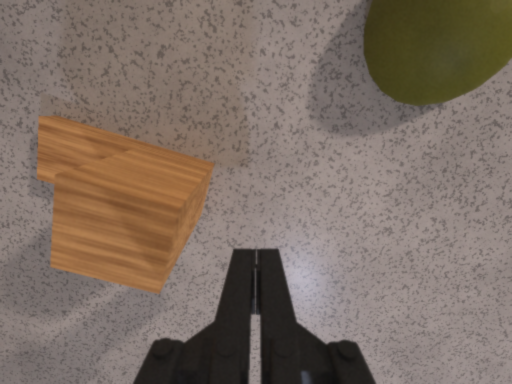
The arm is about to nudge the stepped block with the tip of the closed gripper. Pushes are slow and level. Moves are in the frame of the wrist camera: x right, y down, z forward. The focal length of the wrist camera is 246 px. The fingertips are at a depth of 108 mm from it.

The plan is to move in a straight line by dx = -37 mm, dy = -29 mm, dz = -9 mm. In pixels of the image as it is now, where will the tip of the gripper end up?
[164, 206]

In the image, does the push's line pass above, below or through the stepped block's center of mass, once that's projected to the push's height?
Above it

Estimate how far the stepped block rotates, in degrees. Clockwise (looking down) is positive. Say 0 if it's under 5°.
-17

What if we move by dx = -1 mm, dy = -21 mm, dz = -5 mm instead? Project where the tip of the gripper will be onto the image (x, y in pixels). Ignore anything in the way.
[253, 224]

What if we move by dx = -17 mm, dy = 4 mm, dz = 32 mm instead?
[225, 260]

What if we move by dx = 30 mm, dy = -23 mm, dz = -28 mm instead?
[347, 226]

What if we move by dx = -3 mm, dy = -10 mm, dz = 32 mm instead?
[250, 234]

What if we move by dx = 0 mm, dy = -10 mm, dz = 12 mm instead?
[255, 241]

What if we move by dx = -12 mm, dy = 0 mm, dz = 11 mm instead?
[230, 263]
